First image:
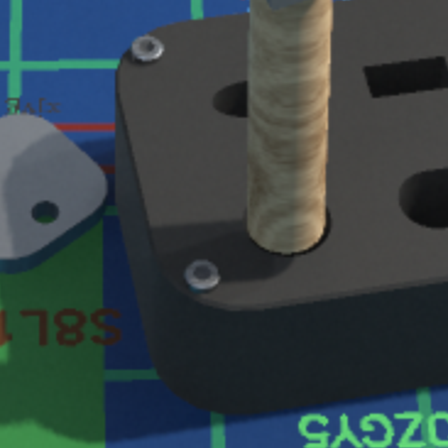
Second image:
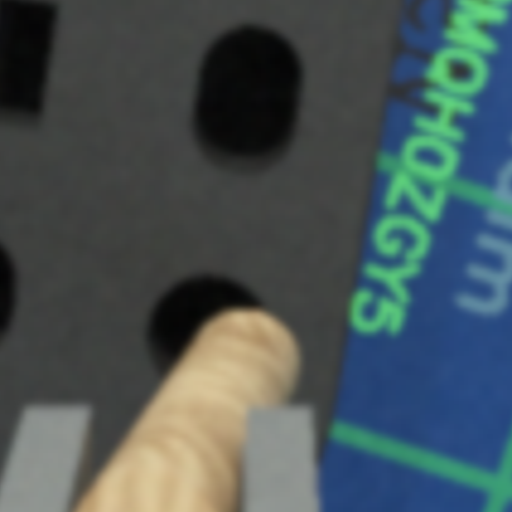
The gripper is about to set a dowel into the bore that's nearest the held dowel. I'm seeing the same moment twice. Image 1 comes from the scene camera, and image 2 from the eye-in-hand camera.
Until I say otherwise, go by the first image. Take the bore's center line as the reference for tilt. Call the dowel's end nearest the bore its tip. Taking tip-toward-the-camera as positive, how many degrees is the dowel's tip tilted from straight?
5 degrees

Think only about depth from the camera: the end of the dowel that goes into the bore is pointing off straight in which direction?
Toward the camera

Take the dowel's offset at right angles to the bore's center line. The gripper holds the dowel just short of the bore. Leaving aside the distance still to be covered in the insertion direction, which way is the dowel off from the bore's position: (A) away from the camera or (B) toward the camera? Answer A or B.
B

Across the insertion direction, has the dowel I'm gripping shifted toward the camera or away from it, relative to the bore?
It has shifted toward the camera.

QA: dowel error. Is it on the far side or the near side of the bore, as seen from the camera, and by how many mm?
Near side, 3.8 mm

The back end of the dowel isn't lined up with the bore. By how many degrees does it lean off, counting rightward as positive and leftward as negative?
-2°
